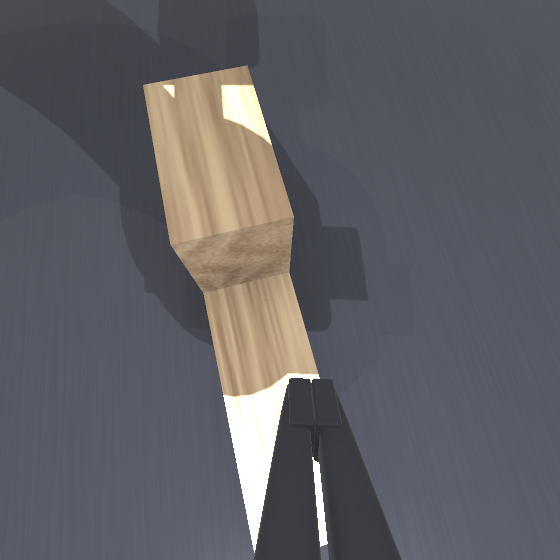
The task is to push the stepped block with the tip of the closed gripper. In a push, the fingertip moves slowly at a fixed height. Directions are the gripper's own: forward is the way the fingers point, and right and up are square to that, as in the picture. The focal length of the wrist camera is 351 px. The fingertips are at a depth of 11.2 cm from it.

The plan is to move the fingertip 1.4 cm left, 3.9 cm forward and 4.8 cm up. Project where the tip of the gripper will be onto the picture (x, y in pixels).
[273, 222]

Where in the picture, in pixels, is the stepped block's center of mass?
[240, 258]

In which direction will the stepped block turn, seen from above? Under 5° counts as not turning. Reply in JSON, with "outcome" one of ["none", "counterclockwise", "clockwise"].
{"outcome": "counterclockwise"}

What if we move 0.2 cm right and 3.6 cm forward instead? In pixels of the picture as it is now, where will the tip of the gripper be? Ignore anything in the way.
[308, 338]

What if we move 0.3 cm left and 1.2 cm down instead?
[297, 424]

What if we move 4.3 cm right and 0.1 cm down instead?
[443, 403]
